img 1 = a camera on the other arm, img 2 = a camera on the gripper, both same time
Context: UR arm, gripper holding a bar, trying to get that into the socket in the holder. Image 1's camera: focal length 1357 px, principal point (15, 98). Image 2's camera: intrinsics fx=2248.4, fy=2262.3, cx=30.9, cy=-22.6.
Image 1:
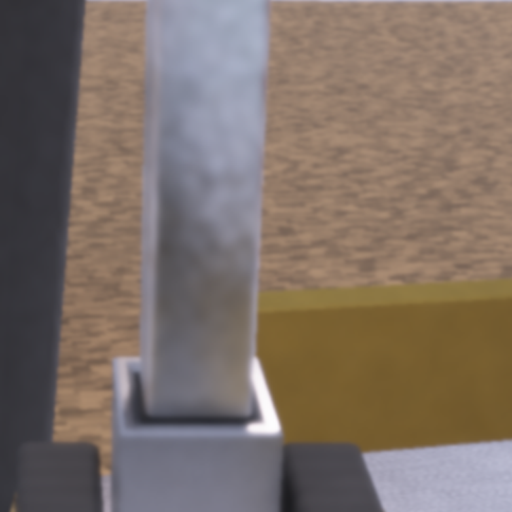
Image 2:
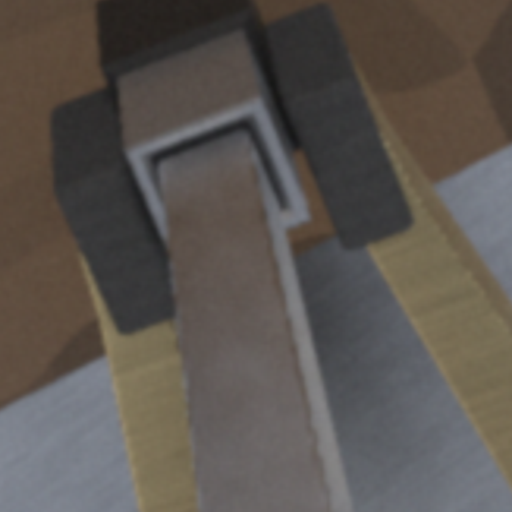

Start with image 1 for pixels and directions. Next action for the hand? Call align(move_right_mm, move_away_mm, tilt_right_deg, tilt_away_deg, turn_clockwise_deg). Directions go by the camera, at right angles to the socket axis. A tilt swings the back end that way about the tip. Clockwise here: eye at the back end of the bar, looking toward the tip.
align(0.0, 0.0, 0, -1, 0)
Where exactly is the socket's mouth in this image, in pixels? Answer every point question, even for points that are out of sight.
(193, 392)
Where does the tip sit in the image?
(194, 390)
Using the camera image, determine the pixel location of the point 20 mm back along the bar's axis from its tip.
(200, 197)
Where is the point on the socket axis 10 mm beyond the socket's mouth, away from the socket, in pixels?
(196, 298)
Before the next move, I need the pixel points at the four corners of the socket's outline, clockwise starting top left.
(133, 365), (242, 365), (258, 421), (141, 421)
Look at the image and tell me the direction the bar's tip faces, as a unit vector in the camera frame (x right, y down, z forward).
[0.01, 0.96, 0.28]
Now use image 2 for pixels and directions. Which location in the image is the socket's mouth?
(218, 186)
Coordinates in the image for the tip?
(219, 187)
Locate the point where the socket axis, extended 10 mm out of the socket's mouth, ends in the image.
(226, 226)
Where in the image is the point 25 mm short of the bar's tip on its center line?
(238, 292)
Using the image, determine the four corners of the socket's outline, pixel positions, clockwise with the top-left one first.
(149, 159), (249, 121), (287, 212), (188, 249)
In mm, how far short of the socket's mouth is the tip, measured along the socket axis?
0.2 mm
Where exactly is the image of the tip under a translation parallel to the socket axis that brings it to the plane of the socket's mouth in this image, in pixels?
(218, 186)
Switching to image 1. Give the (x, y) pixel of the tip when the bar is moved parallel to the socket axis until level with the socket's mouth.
(193, 392)
